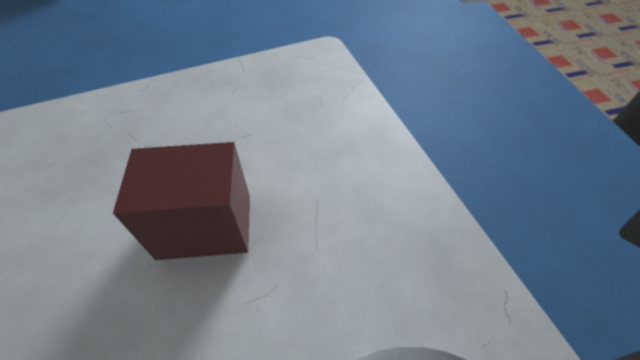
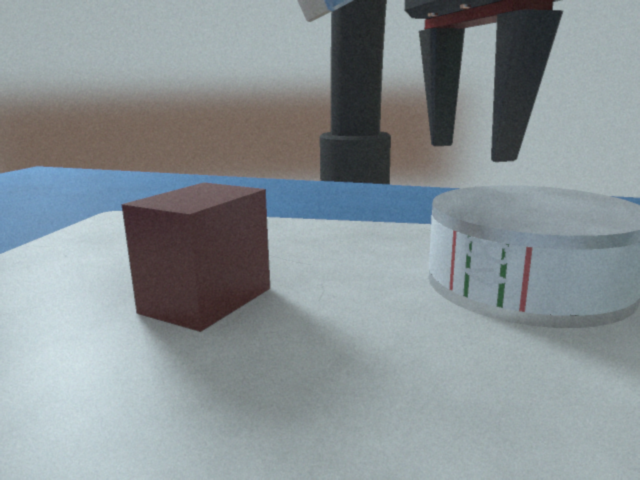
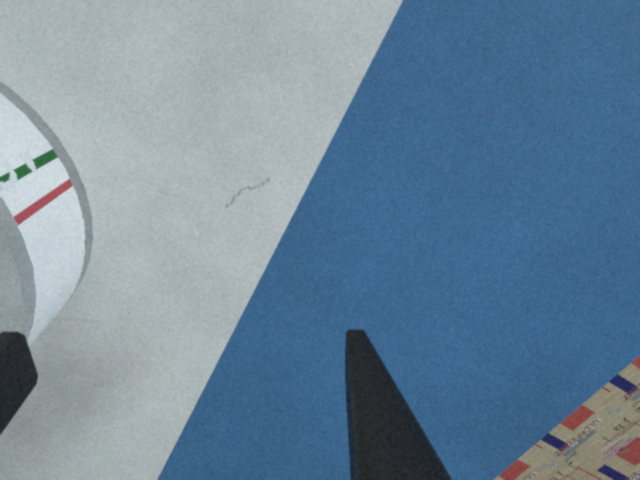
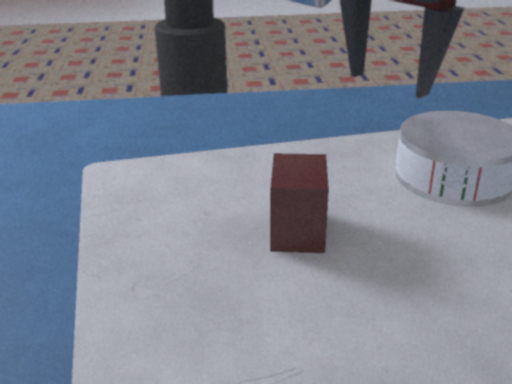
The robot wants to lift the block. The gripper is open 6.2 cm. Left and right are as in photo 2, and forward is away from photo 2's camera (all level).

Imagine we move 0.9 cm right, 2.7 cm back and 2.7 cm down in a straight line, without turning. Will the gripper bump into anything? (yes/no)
yes
